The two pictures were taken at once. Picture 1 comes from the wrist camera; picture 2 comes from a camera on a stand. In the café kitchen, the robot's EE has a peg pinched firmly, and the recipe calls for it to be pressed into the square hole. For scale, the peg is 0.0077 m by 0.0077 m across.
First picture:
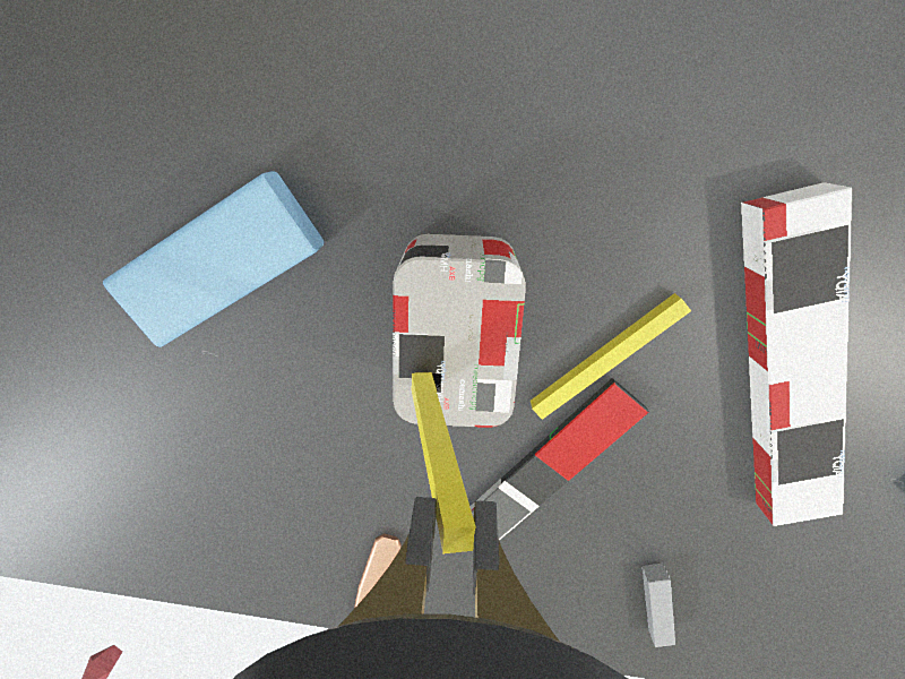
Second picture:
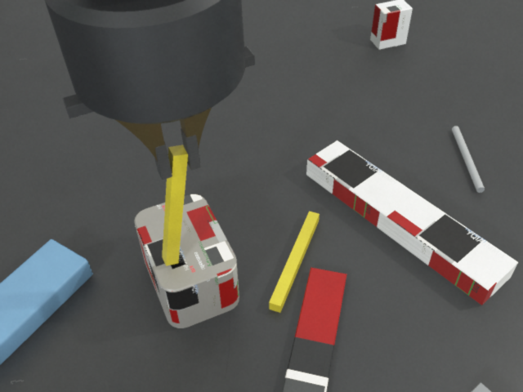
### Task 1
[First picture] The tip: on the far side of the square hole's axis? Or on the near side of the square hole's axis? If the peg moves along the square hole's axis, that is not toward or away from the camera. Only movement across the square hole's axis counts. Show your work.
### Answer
The first picture: tip at (421, 381), square hole at (430, 382)
The second picture: tip at (170, 259), square hole at (176, 261)
Let g be the gap along the axis, d the offset away from the first picture's camera, and s the offset to the right in the first picture
s ≈ -3.6 mm
In the first picture it looks 0.0 mm out along the axis: 0.47 g + 0.88 d + 0.02 s = 0.0
In the second picture it looks 1.8 mm out along the axis: 0.62 g - 0.79 d + 0.05 s = 1.8
Solving: g = 2.0 mm, d = -1.0 mm
Answer: near side

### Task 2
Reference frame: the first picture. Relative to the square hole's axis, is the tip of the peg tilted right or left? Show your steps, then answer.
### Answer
Tip at (421, 381)
50 mm back along its center line: (439, 458)
If it were straight, that would be at (408, 460)
The difference has a component of 30.5 px right
At about 3.32 px/mm, that's 30.5 / 3.32 = 9.2 mm
Its tail end leans asin(9.2 / 50) = 11° that way, so its tip points left
Answer: left

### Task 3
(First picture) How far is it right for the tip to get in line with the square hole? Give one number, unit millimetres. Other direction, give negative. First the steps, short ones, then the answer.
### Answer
Tip at (421, 381), square hole at (430, 382)
Gap along the axis ≈ 2.0 mm
Pushed straight in, it lands at (421, 379)
Its miss has a component of 9.2 px left
Scale that way ≈ 2.54 px/mm
Offset = 9.2 / 2.54 = 3.6 mm
Answer: +3.6

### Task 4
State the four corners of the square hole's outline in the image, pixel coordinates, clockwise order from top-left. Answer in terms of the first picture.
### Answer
(419, 372), (441, 373), (441, 392), (419, 391)

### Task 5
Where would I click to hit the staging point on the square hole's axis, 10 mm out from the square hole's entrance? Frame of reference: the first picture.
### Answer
(428, 395)

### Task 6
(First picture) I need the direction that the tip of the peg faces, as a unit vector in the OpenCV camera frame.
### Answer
[-0.16, -0.37, 0.91]

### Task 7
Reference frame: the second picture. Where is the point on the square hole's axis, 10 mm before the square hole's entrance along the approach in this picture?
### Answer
(174, 251)

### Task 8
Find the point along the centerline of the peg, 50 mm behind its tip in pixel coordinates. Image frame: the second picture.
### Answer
(174, 198)

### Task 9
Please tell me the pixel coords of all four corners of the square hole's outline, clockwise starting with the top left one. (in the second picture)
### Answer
(167, 258), (181, 254), (186, 264), (172, 269)

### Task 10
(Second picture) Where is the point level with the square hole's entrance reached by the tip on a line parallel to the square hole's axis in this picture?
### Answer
(170, 261)

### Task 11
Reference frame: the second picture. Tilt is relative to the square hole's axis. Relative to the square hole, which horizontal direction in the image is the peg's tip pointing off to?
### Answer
Left
